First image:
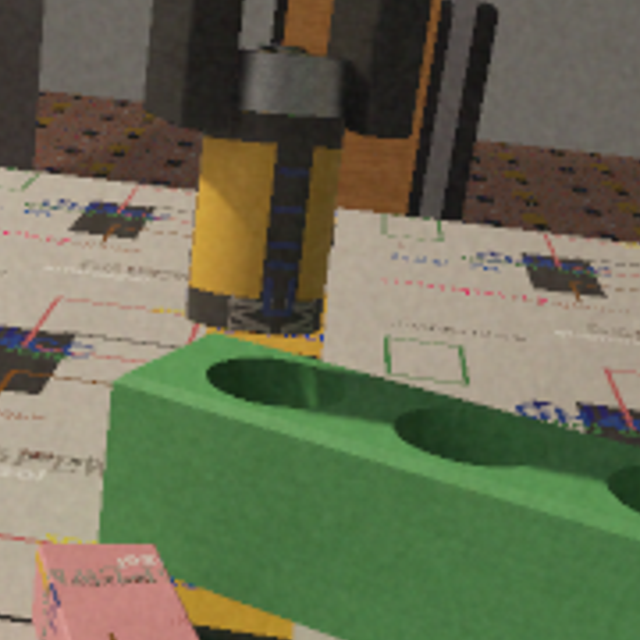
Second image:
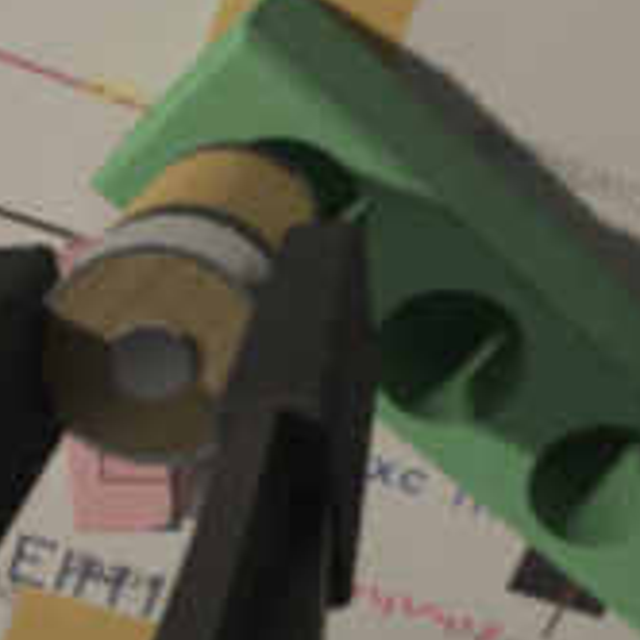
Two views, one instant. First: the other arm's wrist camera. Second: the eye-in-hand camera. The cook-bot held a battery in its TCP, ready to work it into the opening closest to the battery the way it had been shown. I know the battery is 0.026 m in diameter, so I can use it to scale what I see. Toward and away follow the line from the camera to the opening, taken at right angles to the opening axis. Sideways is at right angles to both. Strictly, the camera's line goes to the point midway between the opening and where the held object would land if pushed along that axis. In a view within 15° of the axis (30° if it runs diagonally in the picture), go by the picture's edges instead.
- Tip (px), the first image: (252, 324)
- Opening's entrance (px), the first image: (277, 381)
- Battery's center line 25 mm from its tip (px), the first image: (266, 191)
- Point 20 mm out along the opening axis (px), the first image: (290, 281)
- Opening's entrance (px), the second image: (281, 214)
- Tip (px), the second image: (234, 222)
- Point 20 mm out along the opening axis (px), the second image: (259, 273)
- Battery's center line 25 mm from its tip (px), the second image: (201, 279)
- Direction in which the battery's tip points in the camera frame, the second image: [-0.07, -0.20, 0.98]
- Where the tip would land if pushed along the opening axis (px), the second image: (247, 194)
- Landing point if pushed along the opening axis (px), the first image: (245, 375)
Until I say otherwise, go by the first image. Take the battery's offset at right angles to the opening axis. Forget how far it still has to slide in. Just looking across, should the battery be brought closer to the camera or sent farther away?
closer
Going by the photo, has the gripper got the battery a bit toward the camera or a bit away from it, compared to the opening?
A bit away from the camera, 1 mm.
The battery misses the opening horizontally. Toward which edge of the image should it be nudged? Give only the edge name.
right
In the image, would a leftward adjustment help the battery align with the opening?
No
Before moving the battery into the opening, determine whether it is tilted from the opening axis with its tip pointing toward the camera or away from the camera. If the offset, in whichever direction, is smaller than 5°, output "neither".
Toward
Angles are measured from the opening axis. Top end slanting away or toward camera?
away
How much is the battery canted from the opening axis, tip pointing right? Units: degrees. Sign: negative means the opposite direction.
1.1
